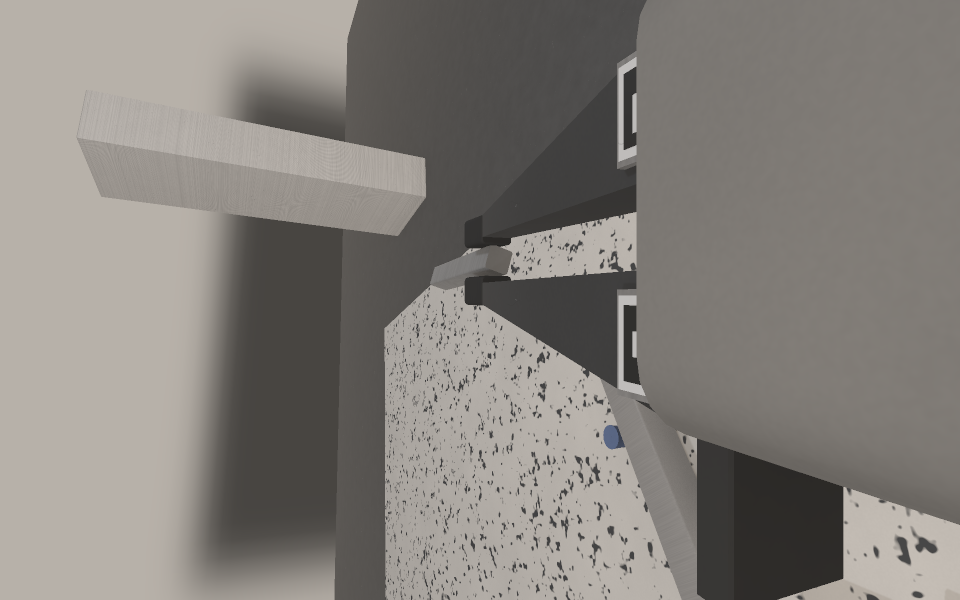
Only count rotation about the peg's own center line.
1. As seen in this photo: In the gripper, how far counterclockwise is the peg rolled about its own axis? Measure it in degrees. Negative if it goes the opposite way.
-18
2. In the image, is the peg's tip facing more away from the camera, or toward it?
Away
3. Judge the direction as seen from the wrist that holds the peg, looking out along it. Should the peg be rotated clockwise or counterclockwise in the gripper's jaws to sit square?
Counterclockwise
